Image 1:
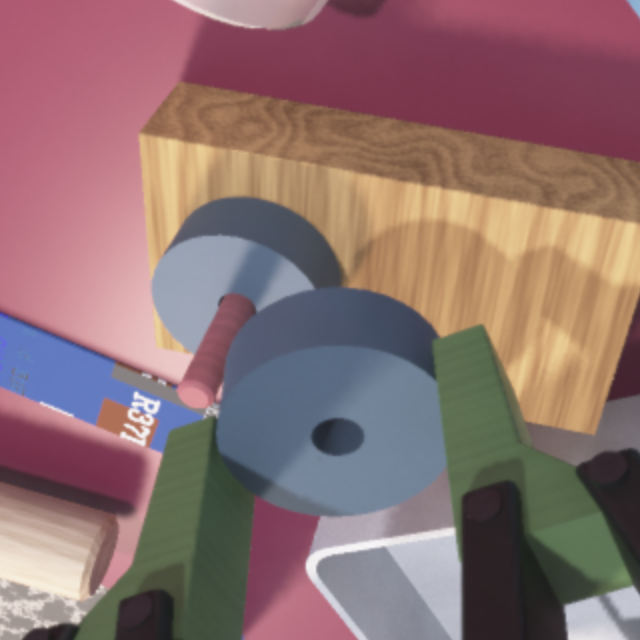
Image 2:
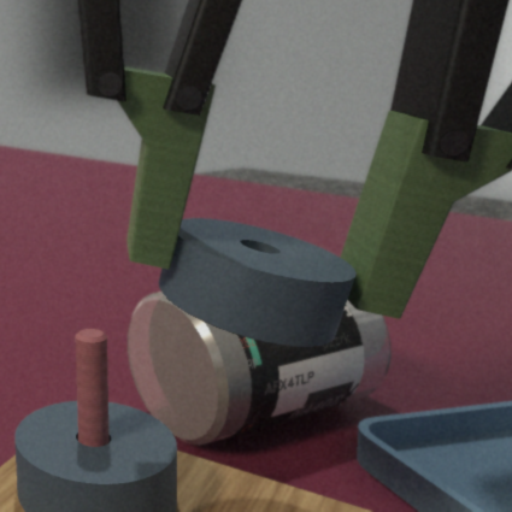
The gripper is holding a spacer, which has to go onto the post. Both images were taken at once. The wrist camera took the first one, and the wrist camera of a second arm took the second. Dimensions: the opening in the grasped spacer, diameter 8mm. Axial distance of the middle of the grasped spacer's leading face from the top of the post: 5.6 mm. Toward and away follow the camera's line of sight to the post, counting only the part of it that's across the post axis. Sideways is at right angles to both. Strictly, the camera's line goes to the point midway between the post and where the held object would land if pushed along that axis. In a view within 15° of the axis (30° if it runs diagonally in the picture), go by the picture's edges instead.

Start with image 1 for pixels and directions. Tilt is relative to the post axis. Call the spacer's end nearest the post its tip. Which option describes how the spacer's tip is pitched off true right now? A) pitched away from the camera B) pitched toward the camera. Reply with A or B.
A
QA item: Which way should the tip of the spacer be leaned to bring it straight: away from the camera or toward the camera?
The tip should be leaned 6.3° toward the camera.
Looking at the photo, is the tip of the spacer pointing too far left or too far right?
It's pointing too far left.
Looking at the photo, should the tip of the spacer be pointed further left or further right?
It should be pointed further right.
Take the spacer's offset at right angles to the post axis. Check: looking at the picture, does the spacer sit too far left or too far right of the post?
Too far right
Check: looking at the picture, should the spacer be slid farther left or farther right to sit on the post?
Farther left
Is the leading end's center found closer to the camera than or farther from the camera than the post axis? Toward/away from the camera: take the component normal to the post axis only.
closer
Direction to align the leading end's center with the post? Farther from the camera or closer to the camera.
farther
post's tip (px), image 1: (194, 397)
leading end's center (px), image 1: (338, 374)
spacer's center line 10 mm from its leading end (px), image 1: (337, 419)
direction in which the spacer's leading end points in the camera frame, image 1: [-0.05, -0.58, 0.82]
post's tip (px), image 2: (91, 333)
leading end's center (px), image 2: (242, 305)
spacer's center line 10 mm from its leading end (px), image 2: (255, 263)
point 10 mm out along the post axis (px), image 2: (90, 290)
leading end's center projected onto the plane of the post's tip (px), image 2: (242, 330)
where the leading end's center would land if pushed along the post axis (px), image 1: (345, 351)
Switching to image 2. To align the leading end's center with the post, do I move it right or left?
left
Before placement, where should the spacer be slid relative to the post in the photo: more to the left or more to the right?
It should be slid more to the left.
